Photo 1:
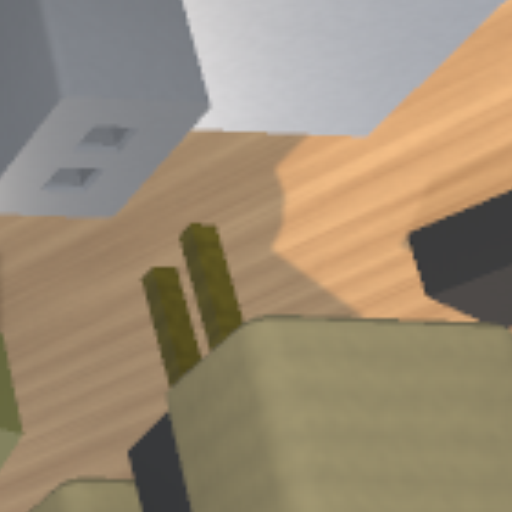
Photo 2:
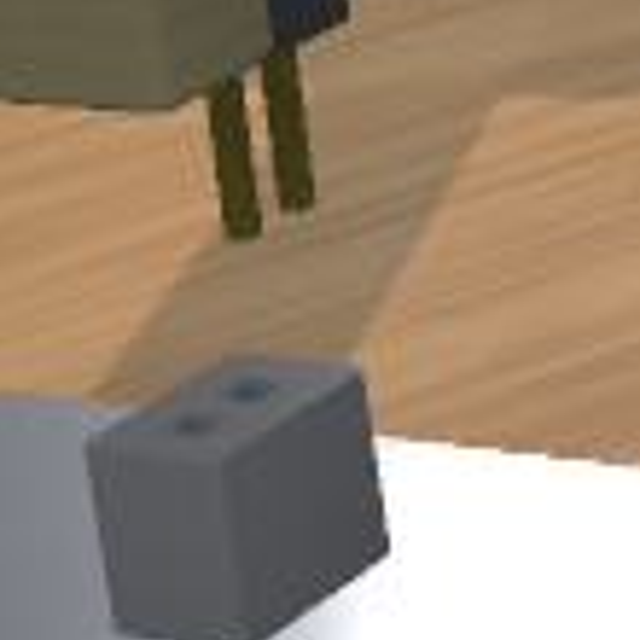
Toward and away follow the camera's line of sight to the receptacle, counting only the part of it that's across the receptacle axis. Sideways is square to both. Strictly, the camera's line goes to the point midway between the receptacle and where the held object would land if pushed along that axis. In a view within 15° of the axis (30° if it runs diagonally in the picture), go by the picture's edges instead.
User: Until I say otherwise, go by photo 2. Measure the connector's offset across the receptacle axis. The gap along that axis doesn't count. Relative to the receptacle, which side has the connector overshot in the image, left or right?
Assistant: Right
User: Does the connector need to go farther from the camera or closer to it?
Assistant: Closer to the camera, by 2.9 mm.
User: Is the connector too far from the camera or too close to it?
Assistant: Too far from the camera, by 2.9 mm.
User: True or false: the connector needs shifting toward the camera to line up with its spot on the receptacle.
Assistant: True
